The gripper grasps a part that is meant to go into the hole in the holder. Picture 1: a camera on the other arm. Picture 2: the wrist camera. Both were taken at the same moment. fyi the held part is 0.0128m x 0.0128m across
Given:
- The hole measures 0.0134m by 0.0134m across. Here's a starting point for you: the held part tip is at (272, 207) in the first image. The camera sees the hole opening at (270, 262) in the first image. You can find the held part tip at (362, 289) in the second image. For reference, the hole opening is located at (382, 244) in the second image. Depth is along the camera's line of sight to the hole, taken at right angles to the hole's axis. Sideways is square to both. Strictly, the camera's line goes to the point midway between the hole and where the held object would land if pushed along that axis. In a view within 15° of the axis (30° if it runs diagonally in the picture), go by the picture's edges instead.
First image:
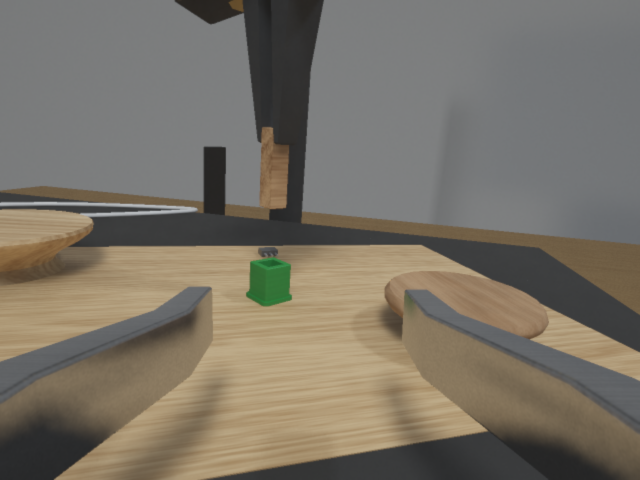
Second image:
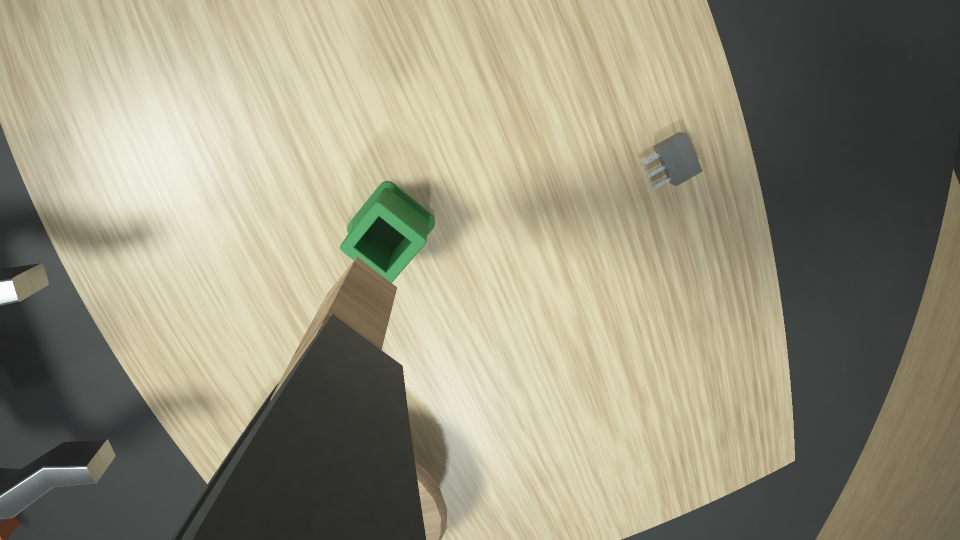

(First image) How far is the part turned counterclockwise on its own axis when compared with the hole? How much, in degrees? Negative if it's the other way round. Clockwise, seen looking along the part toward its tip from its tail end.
0.0
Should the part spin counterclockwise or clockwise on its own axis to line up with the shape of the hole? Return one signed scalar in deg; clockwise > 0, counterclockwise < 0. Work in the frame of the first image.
0.0
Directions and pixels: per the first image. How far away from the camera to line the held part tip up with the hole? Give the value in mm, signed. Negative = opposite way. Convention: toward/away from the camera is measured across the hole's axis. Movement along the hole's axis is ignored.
0
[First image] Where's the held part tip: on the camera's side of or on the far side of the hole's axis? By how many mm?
0 mm
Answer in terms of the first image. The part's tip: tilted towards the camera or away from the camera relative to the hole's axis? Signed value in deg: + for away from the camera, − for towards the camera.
-0.1
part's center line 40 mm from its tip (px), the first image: (275, 146)
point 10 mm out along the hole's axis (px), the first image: (271, 248)
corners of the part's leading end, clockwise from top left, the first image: (260, 206), (274, 205), (285, 208), (270, 209)
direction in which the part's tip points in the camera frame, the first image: [-0.07, 0.97, 0.23]
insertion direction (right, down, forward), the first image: [-0.07, 0.97, 0.23]
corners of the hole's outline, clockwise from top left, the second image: (378, 216), (411, 242), (386, 272), (353, 247)
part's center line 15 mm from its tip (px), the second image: (352, 314)
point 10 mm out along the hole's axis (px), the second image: (378, 254)
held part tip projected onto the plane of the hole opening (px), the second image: (381, 244)
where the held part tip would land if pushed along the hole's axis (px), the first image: (270, 262)
